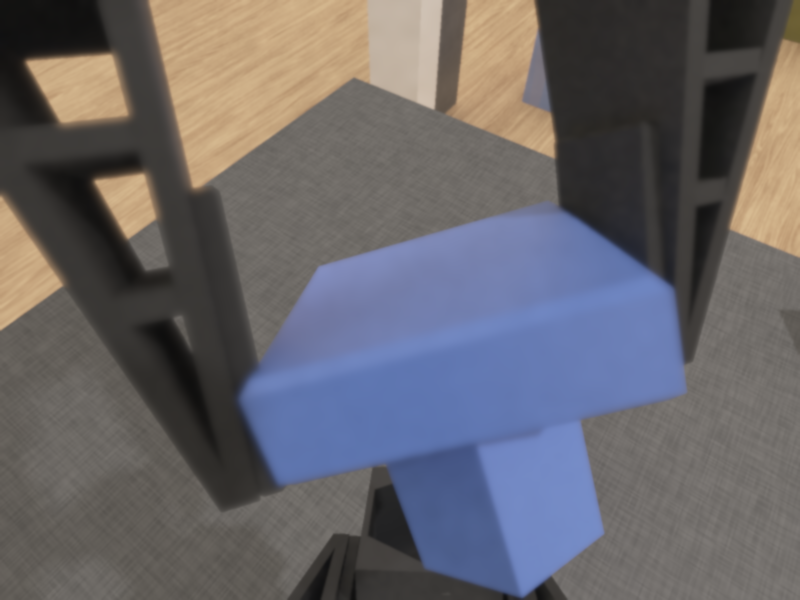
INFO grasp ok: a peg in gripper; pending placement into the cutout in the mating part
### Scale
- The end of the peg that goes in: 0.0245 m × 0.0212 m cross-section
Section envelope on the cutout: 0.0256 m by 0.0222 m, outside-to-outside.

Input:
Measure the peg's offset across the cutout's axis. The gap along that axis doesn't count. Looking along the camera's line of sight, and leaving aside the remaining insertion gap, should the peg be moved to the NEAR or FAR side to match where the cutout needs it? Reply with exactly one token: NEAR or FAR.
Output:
FAR
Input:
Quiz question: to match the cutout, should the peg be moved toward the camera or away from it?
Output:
Away from it
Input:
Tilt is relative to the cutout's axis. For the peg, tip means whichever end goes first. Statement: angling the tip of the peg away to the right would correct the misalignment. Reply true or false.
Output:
false
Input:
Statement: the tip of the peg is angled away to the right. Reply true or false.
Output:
true
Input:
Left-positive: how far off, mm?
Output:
-11.4 mm
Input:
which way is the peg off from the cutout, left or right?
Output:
right
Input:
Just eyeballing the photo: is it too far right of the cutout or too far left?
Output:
It's too far right.
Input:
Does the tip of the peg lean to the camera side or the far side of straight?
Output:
It leans to the far side, by 4°.
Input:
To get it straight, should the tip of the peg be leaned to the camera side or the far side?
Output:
Lean it 4° to the camera side.
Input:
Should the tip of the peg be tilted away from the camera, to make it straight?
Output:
No
